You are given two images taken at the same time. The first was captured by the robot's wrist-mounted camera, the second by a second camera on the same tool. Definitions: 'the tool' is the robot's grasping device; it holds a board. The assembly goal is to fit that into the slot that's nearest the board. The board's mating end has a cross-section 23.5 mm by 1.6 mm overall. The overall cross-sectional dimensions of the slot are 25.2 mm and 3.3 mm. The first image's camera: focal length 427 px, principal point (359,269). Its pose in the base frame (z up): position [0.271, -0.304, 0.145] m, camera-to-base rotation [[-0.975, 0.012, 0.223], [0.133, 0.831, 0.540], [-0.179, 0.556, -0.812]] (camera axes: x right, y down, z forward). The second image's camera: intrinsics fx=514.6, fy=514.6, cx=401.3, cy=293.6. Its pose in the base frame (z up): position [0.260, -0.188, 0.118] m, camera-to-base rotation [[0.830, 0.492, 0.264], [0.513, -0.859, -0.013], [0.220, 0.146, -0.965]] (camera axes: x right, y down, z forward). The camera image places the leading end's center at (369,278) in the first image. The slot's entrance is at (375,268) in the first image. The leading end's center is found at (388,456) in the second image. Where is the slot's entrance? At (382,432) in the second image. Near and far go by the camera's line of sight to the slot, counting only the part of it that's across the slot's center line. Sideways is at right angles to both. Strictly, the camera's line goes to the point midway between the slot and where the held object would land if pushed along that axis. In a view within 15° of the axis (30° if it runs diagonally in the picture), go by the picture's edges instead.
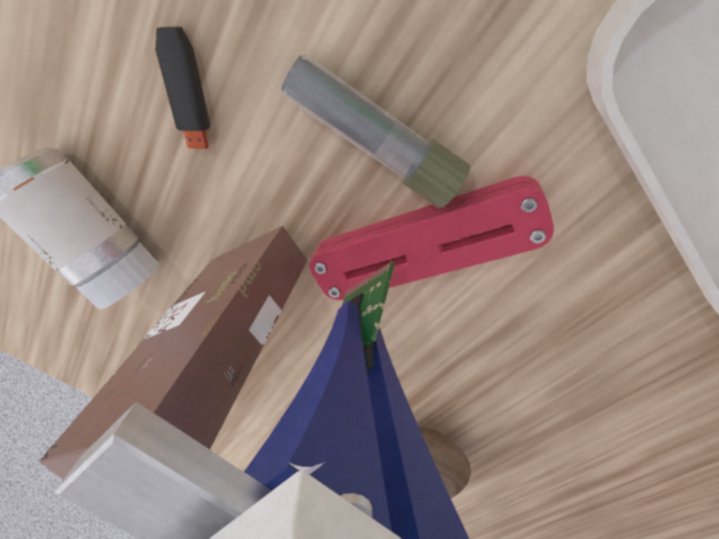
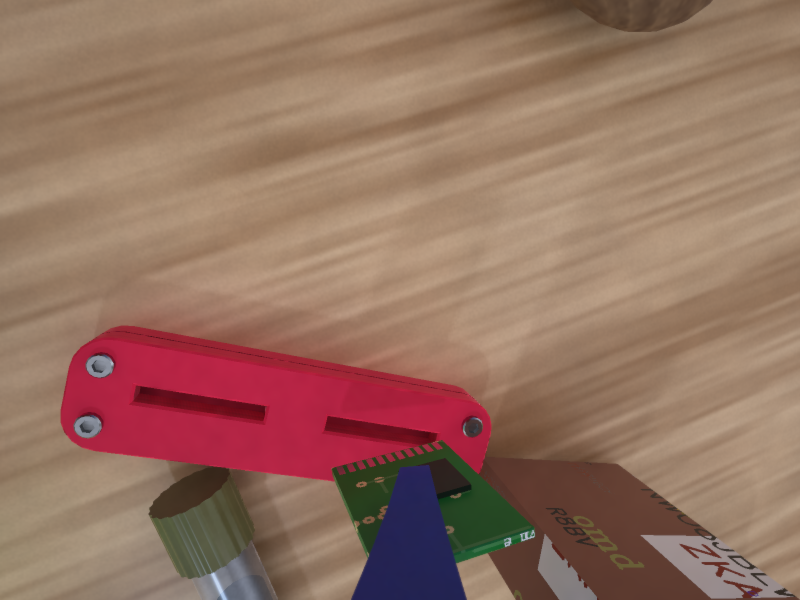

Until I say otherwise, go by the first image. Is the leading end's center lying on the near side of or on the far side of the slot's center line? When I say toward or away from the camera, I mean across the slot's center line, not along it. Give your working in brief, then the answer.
The first image: leading end at (369,278), slot at (375,268)
The second image: leading end at (388,456), slot at (382,432)
Let g be the gap along the axis, d the offset away from the first image's camera, and s the offset to the right in the first image
s ≈ -0.9 mm
In the first image it looks 3.8 mm out along the axis: 0.57 g + 0.82 d = 3.8
In the second image it looks -0.9 mm across the axis (right is positive): 0.96 d - 0.28 s = -0.9
Solving: g = 8.4 mm, d = -1.2 mm
Answer: near side

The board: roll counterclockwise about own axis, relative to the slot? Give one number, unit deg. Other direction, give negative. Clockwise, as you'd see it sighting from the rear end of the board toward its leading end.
+21

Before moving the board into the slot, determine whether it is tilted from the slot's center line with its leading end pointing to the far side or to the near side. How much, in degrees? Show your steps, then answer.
Leading end at (369,278)
10 mm back along its center line: (363,296)
If it were straight, that would be at (365,294)
The difference has a component of 2.4 px to the far side
At about 2.29 px/mm, that's 2.4 / 2.29 = 1.0 mm
Its rear end leans asin(1.0 / 10) = 6° that way, so its leading end points to the near side
Answer: 6 degrees to the near side

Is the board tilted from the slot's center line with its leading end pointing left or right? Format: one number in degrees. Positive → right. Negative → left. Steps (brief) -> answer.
Leading end at (369,278)
10 mm back along its center line: (363,296)
If it were straight, that would be at (365,294)
The difference has a component of 0.7 px left
At about 2.95 px/mm, that's 0.7 / 2.95 = 0.2 mm
Its rear end leans asin(0.2 / 10) = 1° that way, so its leading end points right
Answer: +1

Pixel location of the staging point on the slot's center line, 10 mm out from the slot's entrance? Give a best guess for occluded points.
(370,283)

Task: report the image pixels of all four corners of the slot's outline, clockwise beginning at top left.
(343,273), (404,255), (408,263), (347,280)

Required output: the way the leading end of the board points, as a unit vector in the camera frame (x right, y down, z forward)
[0.22, -0.63, 0.75]

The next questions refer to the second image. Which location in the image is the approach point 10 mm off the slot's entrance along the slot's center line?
(392,453)

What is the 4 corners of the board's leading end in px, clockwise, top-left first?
(331,467), (441,439), (442,446), (332,475)

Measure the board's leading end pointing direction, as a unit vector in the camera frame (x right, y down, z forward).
[-0.31, -0.10, 0.95]

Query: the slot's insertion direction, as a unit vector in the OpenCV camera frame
[-0.22, -0.15, 0.96]

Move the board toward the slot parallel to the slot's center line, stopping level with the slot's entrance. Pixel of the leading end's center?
(381,439)

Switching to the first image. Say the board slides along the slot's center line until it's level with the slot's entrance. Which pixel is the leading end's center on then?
(373,265)
